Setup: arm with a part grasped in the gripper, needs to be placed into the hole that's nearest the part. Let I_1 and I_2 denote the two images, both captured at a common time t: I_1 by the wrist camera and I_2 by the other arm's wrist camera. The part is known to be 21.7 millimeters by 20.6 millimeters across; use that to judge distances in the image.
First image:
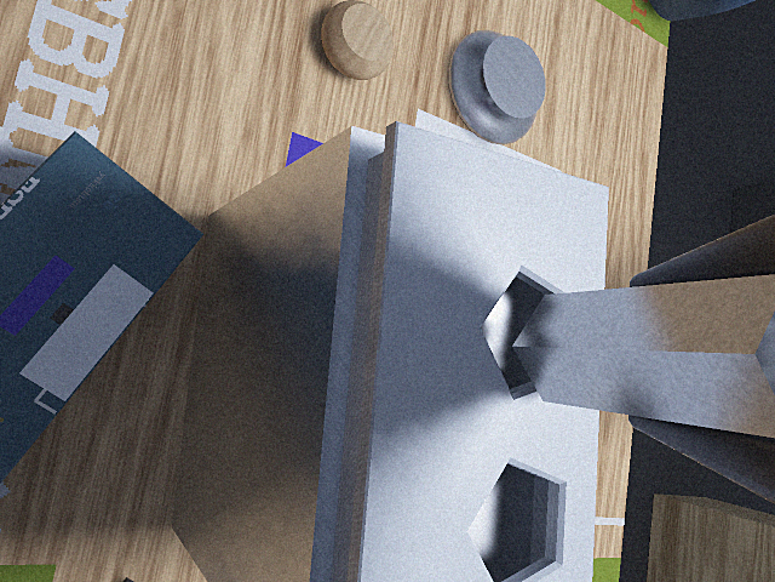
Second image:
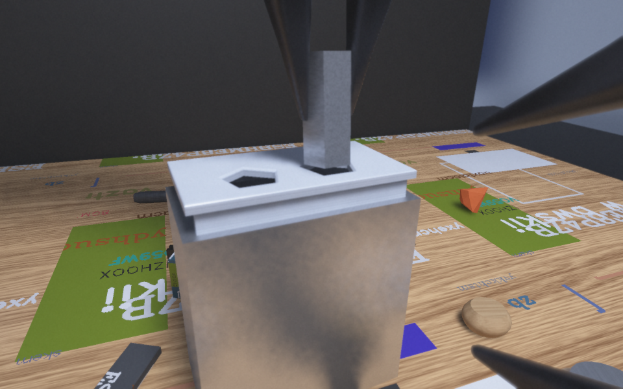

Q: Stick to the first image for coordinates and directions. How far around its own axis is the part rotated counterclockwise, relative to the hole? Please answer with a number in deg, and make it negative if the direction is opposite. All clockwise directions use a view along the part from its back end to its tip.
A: 2

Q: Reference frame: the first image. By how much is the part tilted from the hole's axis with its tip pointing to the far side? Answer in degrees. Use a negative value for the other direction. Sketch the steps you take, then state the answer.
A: Tip at (557, 348)
30 mm back along its center line: (683, 352)
If it were straight, that would be at (695, 354)
The difference has a component of 11.2 px to the near side
At about 3.74 px/mm, that's 11.2 / 3.74 = 3.0 mm
Its back end leans asin(3.0 / 30) = 6° that way, so its tip points to the far side
So: 6

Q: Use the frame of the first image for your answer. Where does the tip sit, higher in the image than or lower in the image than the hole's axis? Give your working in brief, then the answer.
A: Tip at (557, 348), hole at (533, 333)
Gap along the axis ≈ 3.1 mm
Pushed straight in, it lands at (546, 347)
Its miss has a component of 13.8 px toward the bottom of the picture
Scale that way ≈ 4.79 px/mm
Offset = 13.8 / 4.79 = 2.9 mm
So: Lower

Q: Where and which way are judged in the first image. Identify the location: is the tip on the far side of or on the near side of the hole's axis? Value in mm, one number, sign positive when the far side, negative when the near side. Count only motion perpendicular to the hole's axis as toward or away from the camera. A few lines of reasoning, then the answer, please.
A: The first image: tip at (557, 348), hole at (533, 333)
The second image: tip at (327, 162), hole at (329, 165)
Let g be the gap along the axis, d the offset away from the first image's camera, and s the offset downward in the first image
s ≈ 2.9 mm
In the first image it looks 4.8 mm out along the axis: 0.7 g + 0.72 d - 0.01 s = 4.8
In the second image it looks 1.4 mm out along the axis: 0.95 g - 0.27 d - 0.16 s = 1.4
Solving: g = 3.0 mm, d = 3.8 mm
So: 3.8
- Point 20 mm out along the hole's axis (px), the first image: (613, 335)
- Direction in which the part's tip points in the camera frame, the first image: [-0.42, 0.07, 0.91]
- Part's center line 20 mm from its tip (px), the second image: (327, 120)
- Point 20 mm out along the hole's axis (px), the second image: (330, 125)
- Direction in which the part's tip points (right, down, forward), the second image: [0.02, 0.95, 0.30]
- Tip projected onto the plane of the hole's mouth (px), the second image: (327, 169)

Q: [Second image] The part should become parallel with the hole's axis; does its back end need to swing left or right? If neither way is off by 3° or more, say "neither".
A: neither

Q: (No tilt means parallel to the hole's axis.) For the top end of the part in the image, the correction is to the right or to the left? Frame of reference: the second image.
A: right

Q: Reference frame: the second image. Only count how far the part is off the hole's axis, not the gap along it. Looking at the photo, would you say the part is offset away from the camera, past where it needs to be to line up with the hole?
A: No

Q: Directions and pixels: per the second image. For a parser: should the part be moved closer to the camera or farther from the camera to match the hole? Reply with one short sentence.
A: It should be moved farther from the camera.

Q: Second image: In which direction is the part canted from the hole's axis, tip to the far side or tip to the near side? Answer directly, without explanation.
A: Near side

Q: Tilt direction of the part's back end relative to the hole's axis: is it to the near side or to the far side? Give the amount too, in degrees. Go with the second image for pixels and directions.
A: 5° to the far side
